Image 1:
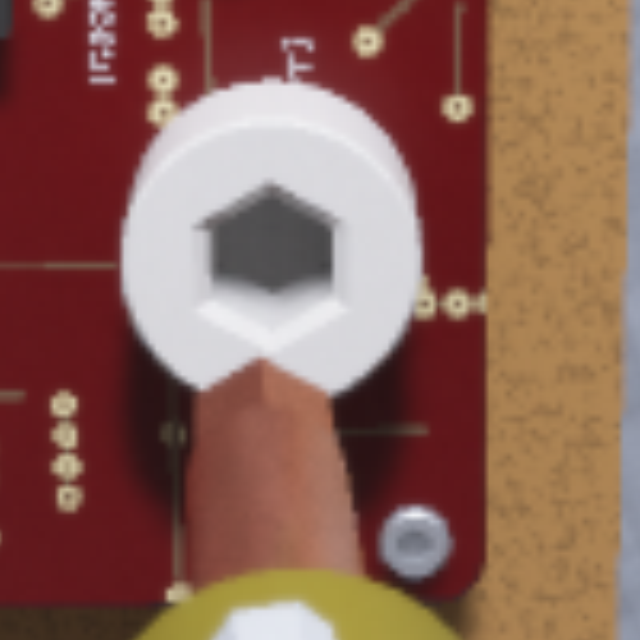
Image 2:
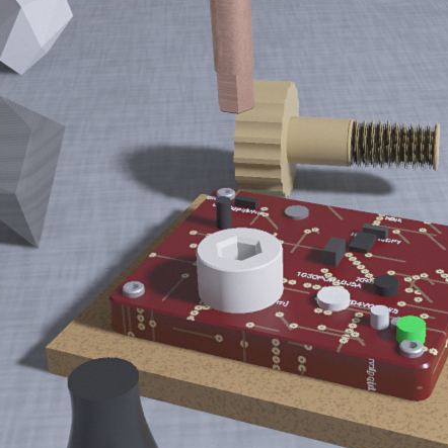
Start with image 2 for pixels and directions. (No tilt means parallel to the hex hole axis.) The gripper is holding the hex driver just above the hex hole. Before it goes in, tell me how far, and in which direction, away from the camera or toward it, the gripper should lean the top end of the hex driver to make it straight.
2 degrees, away from the camera
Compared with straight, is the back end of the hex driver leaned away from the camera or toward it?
Toward the camera
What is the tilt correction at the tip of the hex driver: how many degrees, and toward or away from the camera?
2° toward the camera
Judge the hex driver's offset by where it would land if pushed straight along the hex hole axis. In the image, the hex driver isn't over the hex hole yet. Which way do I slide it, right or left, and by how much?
Left, 1 mm
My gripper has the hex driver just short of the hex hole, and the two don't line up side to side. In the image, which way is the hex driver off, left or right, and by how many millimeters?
Right, 1 mm
